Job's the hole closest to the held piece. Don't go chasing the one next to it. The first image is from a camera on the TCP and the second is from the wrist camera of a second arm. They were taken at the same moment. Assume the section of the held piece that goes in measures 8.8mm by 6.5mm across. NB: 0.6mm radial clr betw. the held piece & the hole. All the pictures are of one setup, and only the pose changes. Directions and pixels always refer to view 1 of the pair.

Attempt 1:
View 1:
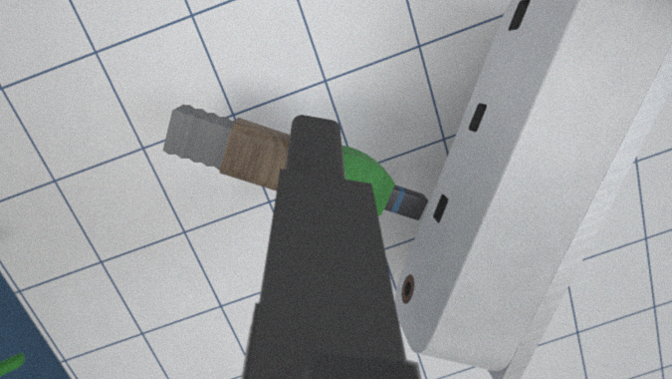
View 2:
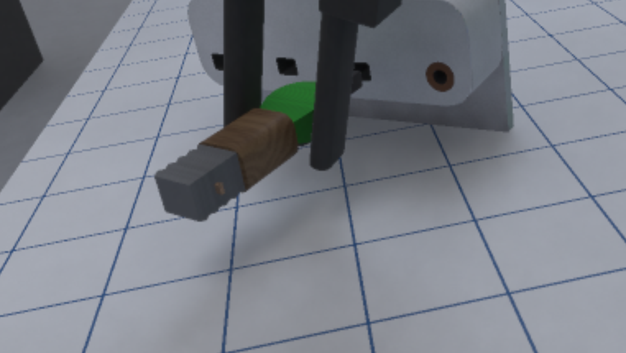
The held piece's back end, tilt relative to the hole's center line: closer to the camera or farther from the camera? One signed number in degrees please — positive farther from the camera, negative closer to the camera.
-1
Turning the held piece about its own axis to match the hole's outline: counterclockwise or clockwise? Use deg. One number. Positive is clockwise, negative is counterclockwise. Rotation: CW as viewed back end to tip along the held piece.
-3
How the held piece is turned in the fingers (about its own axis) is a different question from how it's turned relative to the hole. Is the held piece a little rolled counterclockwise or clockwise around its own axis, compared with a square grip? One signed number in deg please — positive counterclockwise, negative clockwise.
14
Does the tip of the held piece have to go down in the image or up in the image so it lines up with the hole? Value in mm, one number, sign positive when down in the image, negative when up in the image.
-1.6
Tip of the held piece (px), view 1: x=421, y=207
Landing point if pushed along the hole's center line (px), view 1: x=439, y=212

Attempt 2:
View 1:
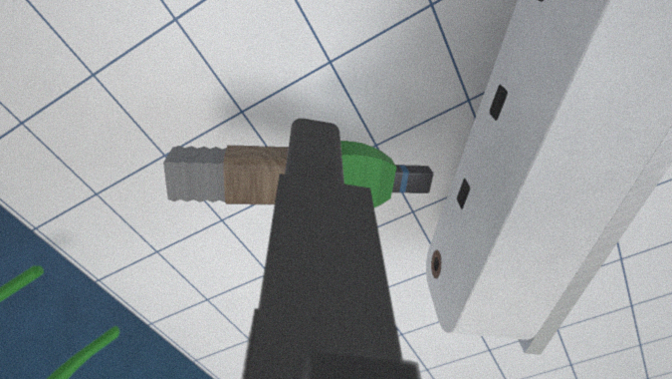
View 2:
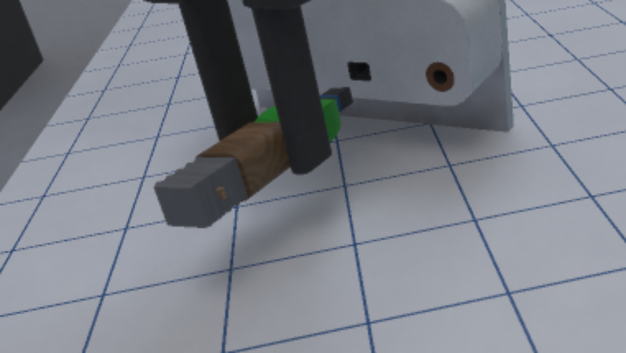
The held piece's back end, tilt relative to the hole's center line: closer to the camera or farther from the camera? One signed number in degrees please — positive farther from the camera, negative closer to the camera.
-2
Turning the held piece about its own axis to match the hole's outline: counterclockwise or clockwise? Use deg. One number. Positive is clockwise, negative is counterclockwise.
5
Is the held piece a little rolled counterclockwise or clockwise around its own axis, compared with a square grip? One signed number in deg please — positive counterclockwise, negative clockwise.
6
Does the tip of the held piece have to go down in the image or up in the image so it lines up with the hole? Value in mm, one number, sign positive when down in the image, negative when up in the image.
3.8
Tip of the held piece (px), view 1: x=428, y=179
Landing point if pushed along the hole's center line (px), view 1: x=460, y=182

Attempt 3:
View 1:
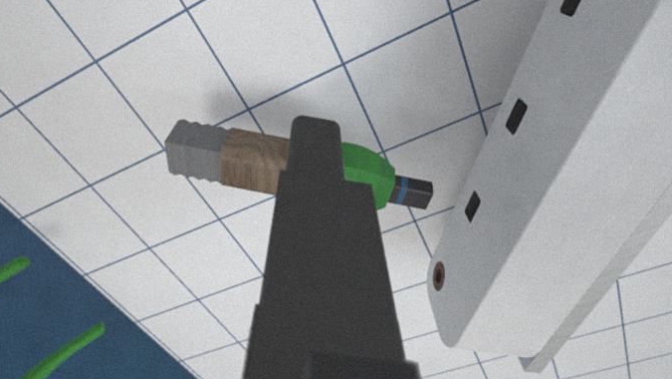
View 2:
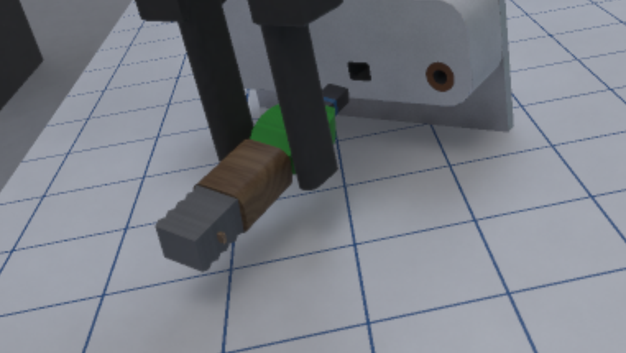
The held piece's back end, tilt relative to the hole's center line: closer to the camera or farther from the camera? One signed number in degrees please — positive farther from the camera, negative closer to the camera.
5
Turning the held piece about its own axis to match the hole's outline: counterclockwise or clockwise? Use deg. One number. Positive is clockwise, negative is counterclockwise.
-12
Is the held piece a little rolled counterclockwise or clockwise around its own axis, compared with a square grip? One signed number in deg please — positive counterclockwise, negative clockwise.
-12
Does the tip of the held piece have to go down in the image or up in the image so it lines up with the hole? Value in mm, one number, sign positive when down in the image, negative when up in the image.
1.3
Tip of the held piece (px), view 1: x=429, y=196
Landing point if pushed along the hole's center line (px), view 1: x=470, y=202
